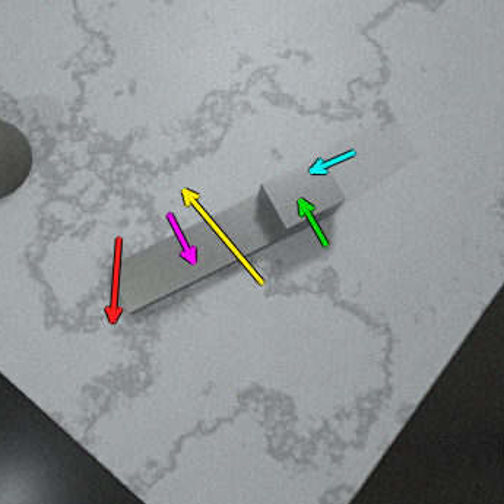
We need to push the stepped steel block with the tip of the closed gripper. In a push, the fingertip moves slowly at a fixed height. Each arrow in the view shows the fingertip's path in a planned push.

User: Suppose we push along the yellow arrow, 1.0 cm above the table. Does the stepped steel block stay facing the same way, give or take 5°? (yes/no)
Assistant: no
